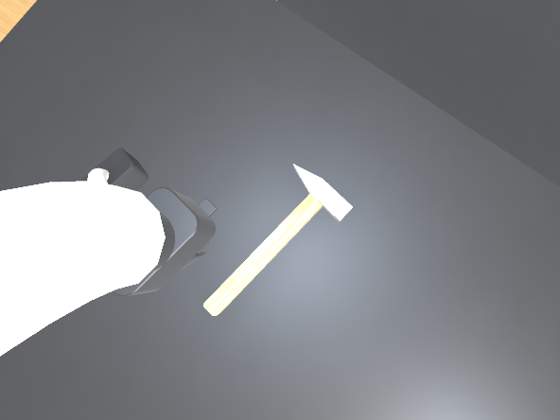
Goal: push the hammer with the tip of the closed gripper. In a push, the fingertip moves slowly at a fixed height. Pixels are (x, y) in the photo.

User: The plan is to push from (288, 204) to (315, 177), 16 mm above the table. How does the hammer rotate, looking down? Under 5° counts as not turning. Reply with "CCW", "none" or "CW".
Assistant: CW
